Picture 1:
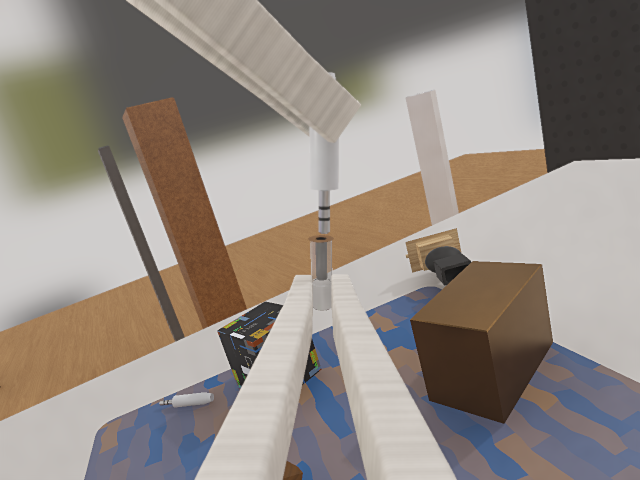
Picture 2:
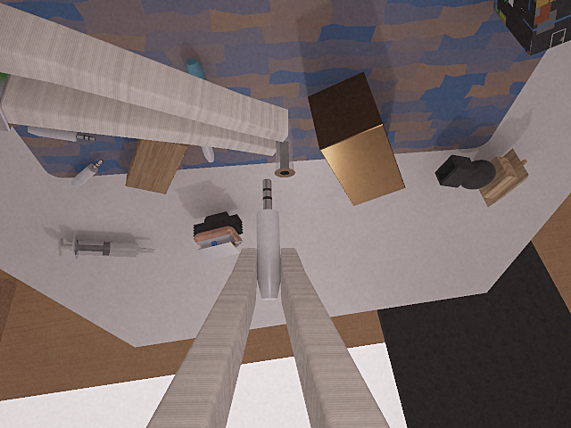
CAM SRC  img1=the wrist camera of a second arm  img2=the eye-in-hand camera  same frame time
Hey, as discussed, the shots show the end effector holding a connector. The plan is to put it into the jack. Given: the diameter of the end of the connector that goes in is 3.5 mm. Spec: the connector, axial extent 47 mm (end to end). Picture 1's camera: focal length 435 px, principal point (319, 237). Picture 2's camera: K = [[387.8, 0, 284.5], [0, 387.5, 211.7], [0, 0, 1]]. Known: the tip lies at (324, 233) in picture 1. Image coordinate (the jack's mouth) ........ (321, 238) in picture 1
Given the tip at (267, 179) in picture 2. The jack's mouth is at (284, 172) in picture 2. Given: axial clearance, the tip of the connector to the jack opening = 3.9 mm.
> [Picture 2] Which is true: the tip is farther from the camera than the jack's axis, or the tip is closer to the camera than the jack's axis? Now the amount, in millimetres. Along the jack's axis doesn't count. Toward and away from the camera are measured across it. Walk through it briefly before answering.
Picture 2: tip at (267, 179), jack at (284, 172)
Picture 1: tip at (324, 233), jack at (321, 238)
Let g be the gap along the axis, d the offset away from picture 2's camera, and s the offset to the right in picture 2
s ≈ -7.2 mm
In picture 2 it looks 2.6 mm out along the axis: 0.89 g + 0.45 d + 0.01 s = 2.6
In picture 1 it looks 1.0 mm across the axis (right is positive): 0.93 d - 0.36 s = 1.0
Solving: g = 3.9 mm, d = -1.7 mm
Final answer: Closer, 1.7 mm

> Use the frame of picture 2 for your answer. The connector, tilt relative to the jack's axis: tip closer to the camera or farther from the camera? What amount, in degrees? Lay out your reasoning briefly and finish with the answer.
If it were straight, the connector would be seen about 64° from end-on
It's seen about 66° from end-on
Its back end leans 66 - 64 = 2° farther from the camera, so its tip points closer to the camera
Final answer: Closer, 2°

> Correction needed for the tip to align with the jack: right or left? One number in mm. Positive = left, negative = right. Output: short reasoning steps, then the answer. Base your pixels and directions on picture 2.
Tip at (267, 179), jack at (284, 172)
Gap along the axis ≈ 3.9 mm
Pushed straight in, it lands at (266, 171)
Its miss has a component of 17.8 px left
Scale that way ≈ 2.48 px/mm
Offset = 17.8 / 2.48 = 7.2 mm
Final answer: -7.2

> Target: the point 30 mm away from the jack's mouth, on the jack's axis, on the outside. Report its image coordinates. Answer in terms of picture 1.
(319, 145)

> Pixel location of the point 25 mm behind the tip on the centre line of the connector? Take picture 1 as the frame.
(324, 151)

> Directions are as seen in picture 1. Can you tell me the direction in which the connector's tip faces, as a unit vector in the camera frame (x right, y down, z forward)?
[0.00, 0.97, 0.25]

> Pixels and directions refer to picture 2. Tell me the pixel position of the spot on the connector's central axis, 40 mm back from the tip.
(269, 280)

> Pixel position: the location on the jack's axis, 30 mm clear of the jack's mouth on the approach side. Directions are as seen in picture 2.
(286, 243)

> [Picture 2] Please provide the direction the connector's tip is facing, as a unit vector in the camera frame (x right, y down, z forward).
[-0.03, -0.94, 0.33]

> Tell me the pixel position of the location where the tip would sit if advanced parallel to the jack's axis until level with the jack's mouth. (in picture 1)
(324, 245)
